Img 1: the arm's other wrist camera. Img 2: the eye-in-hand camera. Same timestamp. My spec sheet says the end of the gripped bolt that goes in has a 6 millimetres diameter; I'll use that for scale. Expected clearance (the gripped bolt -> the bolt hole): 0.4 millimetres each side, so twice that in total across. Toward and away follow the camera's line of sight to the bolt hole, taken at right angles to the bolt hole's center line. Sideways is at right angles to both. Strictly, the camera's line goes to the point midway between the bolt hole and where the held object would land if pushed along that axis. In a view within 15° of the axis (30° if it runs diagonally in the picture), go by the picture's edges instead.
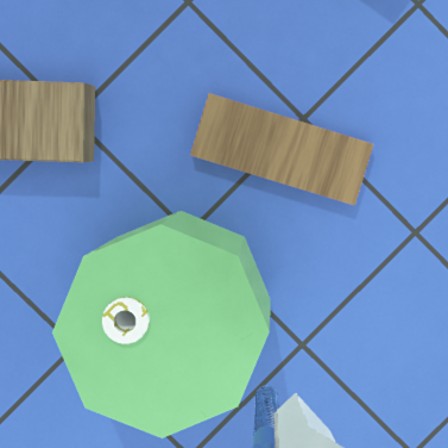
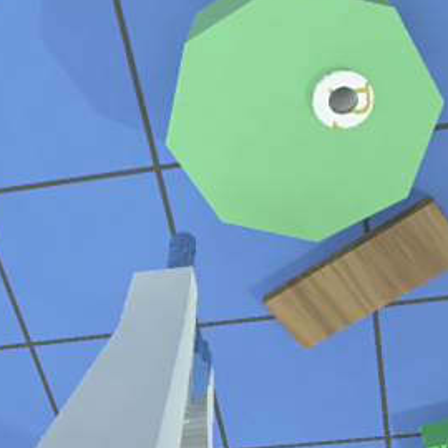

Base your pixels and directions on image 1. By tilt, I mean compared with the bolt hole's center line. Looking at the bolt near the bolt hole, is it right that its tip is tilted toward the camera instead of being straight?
No
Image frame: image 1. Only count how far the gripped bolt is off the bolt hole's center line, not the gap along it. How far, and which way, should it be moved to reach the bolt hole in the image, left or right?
44.1 mm left
